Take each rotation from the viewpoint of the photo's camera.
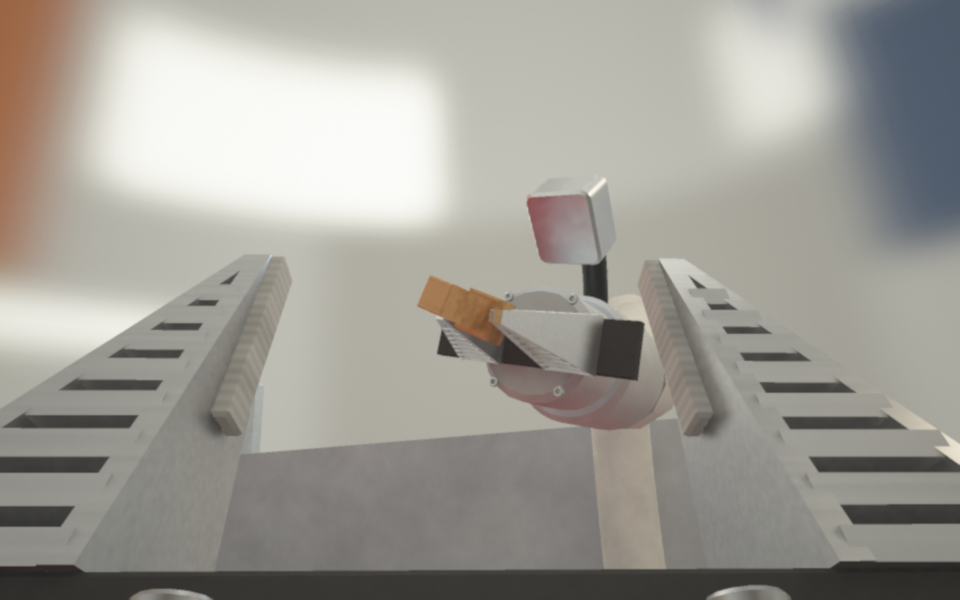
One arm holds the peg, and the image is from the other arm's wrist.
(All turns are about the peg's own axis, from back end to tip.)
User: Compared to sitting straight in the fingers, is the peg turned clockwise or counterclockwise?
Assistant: Clockwise
